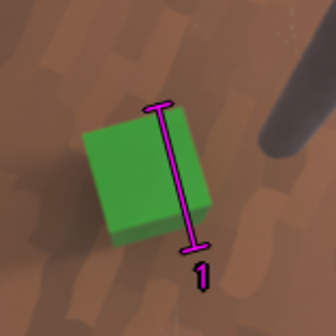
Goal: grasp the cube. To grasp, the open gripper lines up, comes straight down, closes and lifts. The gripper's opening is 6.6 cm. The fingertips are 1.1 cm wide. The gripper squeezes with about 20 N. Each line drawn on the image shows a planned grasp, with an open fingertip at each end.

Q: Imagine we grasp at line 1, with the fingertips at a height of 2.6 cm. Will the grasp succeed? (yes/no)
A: yes
